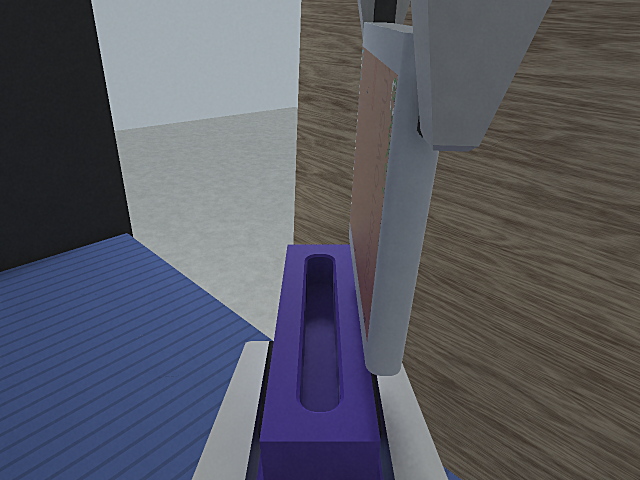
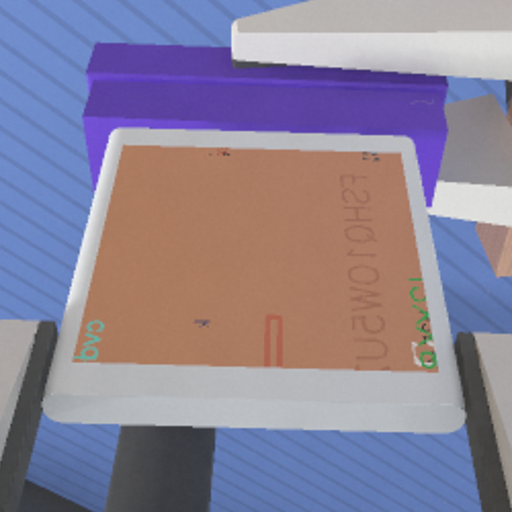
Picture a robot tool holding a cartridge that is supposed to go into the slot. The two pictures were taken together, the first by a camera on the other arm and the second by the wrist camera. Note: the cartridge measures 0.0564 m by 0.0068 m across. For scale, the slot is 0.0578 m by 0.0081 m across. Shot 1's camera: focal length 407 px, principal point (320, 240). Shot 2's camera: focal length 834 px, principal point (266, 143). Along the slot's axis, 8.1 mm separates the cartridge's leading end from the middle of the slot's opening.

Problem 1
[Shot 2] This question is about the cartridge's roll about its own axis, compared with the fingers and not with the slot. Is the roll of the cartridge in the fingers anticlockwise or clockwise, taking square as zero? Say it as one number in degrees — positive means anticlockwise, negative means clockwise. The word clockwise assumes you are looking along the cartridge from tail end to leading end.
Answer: 0.0
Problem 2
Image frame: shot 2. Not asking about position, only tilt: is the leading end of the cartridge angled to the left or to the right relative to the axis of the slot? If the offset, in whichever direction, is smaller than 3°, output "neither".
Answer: neither
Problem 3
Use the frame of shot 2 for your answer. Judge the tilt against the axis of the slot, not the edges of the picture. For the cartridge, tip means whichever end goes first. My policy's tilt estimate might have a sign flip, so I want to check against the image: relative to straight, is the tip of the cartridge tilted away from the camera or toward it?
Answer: The tip is tilted away from the camera.
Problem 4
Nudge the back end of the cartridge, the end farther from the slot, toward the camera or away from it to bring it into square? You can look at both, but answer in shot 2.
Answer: Away from it
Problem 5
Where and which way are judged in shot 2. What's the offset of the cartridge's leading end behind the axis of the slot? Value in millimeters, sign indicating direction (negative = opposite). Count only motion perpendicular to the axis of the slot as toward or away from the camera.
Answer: -12.0
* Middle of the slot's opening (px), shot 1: (319, 313)
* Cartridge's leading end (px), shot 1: (368, 286)
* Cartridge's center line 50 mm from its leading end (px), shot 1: (392, 65)
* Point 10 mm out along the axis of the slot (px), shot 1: (319, 280)
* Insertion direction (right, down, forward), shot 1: [0.00, 0.88, 0.48]
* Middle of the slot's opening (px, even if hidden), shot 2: (263, 164)
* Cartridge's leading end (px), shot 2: (262, 145)
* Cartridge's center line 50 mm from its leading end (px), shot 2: (255, 373)
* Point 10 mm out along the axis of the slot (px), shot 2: (262, 199)
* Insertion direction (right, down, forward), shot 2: [0.03, -0.65, 0.76]
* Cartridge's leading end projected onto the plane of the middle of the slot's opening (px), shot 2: (263, 118)
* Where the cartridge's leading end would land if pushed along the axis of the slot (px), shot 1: (367, 312)
